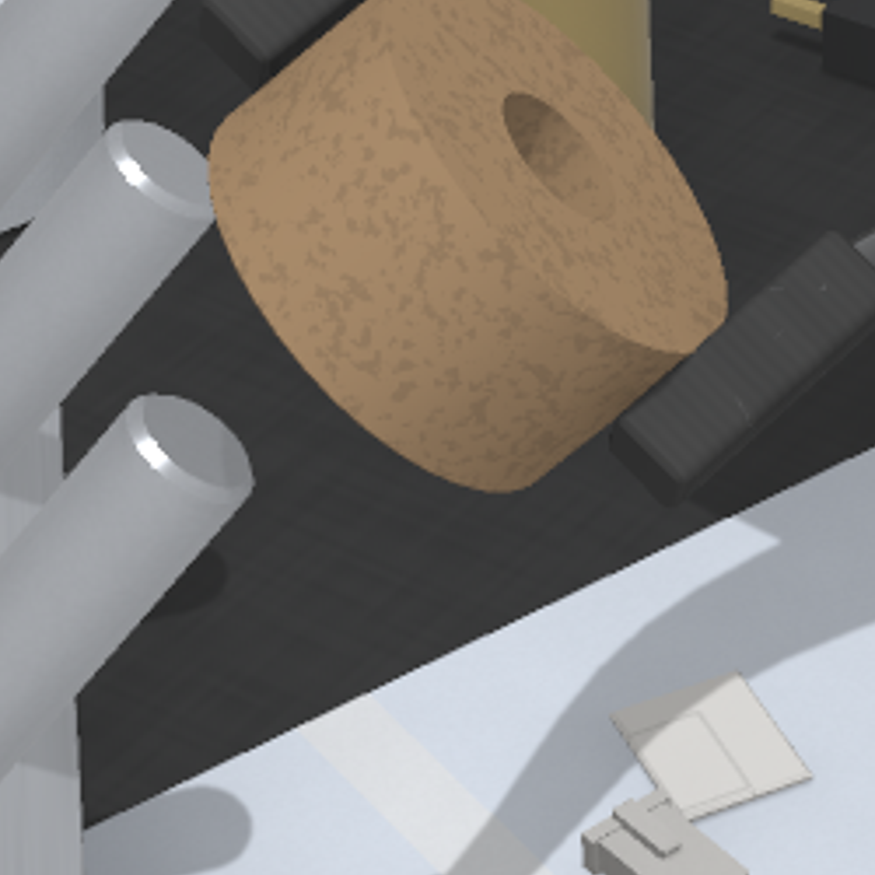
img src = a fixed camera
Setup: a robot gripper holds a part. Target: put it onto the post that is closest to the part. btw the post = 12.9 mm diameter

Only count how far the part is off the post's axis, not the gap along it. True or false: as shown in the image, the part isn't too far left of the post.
True
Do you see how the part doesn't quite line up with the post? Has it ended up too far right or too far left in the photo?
It's ended up too far right.
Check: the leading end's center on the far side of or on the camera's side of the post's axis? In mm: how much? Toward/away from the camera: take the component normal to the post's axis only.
camera's side, 1.1 mm
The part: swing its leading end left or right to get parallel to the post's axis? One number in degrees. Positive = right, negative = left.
9
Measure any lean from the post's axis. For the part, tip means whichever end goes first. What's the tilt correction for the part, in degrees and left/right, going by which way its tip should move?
9° right
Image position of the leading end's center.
(384, 298)
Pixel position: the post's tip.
(196, 441)
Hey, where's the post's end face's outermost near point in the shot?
(175, 464)
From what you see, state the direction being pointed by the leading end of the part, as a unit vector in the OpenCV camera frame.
[-0.77, 0.58, 0.27]
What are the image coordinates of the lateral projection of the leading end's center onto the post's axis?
(349, 262)
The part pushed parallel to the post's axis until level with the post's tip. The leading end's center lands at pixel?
(230, 476)
